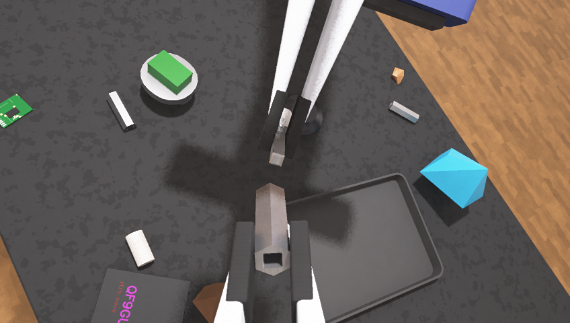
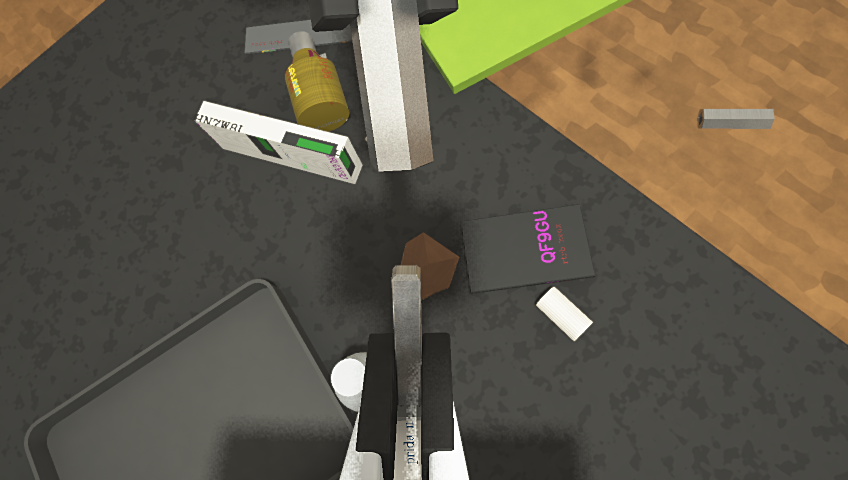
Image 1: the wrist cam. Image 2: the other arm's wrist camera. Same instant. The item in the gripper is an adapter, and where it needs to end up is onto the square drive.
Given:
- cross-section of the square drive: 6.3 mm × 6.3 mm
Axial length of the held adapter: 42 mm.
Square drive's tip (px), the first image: [276, 160]
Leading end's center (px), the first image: [270, 196]
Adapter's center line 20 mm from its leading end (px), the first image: [271, 222]
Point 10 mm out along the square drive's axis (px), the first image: [276, 168]
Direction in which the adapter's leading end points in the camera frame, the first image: [-0.06, -0.46, 0.89]
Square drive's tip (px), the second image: [406, 269]
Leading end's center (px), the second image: [401, 164]
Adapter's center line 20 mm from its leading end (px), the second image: [390, 71]
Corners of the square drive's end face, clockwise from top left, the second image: [395, 264], [417, 264], [417, 275], [393, 275]
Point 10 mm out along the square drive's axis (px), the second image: [404, 229]
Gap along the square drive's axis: 22.0 mm
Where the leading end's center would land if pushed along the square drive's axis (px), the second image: [405, 252]
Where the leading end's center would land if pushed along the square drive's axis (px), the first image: [272, 175]

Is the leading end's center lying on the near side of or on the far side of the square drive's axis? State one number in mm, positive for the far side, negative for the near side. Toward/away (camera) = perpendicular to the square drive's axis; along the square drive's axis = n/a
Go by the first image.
8.5

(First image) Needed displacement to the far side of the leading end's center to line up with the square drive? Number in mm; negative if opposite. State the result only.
-8.5

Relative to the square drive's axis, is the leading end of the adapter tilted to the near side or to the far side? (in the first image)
Near side

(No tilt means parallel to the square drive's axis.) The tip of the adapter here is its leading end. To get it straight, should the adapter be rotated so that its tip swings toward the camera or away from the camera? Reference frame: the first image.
Away from the camera

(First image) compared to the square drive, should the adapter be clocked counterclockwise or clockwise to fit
clockwise

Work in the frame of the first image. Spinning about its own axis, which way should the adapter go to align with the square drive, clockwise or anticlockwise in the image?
It should go clockwise.

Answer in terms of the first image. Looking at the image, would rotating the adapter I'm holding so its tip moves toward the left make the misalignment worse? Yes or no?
Yes

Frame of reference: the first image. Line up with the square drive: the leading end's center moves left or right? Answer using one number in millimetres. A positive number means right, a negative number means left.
1.3

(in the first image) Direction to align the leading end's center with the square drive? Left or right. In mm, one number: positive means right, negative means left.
1.3

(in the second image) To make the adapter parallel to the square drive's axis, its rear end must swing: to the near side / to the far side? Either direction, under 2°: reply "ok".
Near side

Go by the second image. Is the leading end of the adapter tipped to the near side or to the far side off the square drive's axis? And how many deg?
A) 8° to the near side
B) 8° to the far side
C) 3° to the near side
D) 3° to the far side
C
